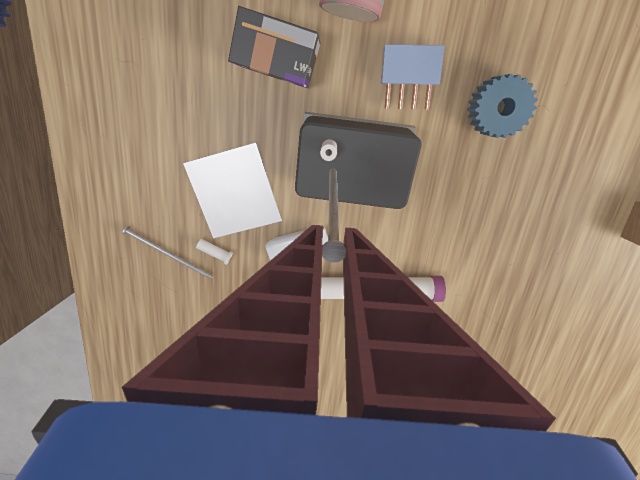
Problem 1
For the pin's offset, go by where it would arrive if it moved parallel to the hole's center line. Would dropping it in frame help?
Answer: No

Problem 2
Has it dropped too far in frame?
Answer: Yes

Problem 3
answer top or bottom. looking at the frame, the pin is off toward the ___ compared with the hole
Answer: bottom

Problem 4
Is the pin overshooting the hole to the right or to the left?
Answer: right

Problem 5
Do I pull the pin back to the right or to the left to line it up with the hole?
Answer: left

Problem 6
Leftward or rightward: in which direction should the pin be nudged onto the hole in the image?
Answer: Leftward

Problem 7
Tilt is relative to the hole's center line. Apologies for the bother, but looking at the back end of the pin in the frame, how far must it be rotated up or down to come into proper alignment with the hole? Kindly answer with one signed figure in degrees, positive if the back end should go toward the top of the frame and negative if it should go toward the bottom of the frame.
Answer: +5.4°
